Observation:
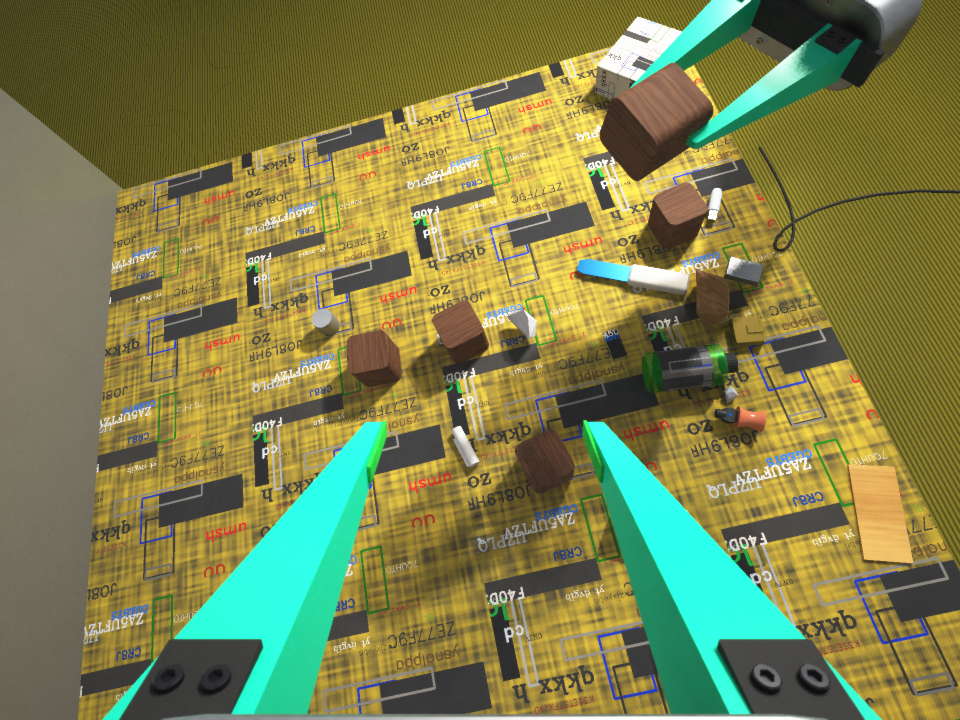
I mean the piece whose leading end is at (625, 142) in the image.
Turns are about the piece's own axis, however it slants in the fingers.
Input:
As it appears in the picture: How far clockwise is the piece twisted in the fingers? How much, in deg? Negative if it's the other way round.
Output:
13
